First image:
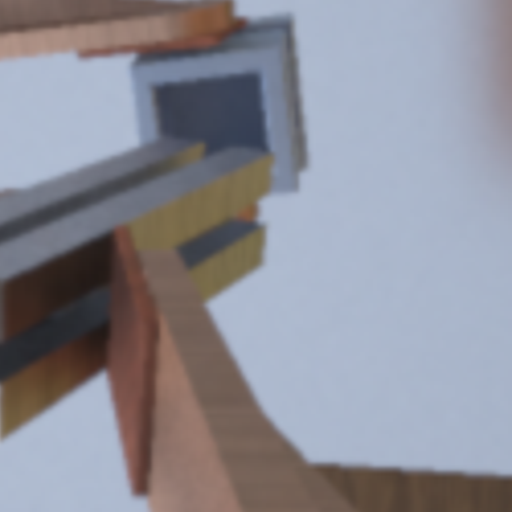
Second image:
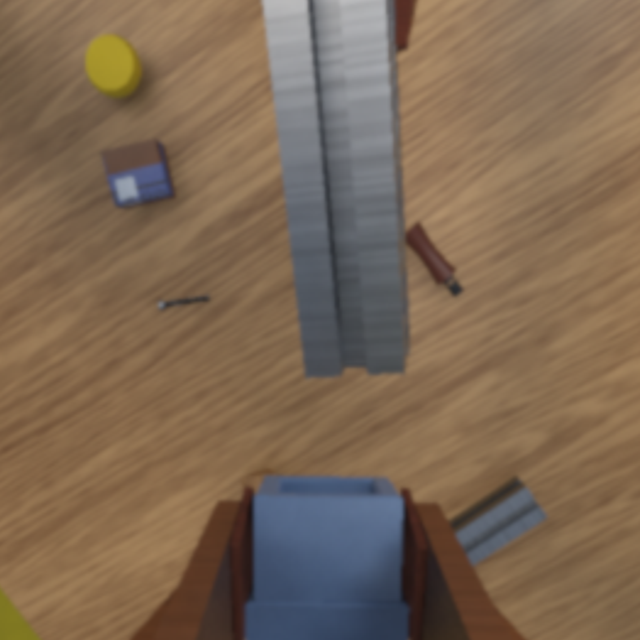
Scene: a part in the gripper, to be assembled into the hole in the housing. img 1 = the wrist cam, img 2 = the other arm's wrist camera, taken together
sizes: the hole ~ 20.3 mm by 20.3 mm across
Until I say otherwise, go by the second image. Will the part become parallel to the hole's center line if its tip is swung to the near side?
Yes

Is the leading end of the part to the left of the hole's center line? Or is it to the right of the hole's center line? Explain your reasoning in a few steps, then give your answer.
Tip at (360, 361), hole at (326, 485)
Gap along the axis ≈ 26.3 mm
Pushed straight in, it lands at (358, 484)
Its miss has a component of 31.2 px right
Scale that way ≈ 4.64 px/mm
Offset = 31.2 / 4.64 = 6.7 mm
Final answer: Right

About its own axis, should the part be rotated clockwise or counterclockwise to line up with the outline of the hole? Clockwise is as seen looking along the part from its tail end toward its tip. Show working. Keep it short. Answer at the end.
Across its tip, its midline runs from (314, 364) to (408, 358)
Matched to the hole, that would run from (313, 366) to (407, 356)
So it's rolled about 11° clockwise
Final answer: Counterclockwise

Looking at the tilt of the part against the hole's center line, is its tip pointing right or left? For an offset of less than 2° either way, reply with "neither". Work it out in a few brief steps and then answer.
Tip at (360, 361)
50 mm back along its center line: (339, 93)
If it were straight, that would be at (364, 108)
The difference has a component of 25.9 px left
At about 5.24 px/mm, that's 25.9 / 5.24 = 4.9 mm
Its tail end leans asin(4.9 / 50) = 6° that way, so its tip points right
Final answer: Right
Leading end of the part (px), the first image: (213, 200)
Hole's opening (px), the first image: (212, 129)
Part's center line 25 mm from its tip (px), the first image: (153, 230)
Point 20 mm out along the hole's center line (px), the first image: (203, 154)
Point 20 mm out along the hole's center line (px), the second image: (327, 391)
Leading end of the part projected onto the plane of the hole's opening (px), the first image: (225, 161)
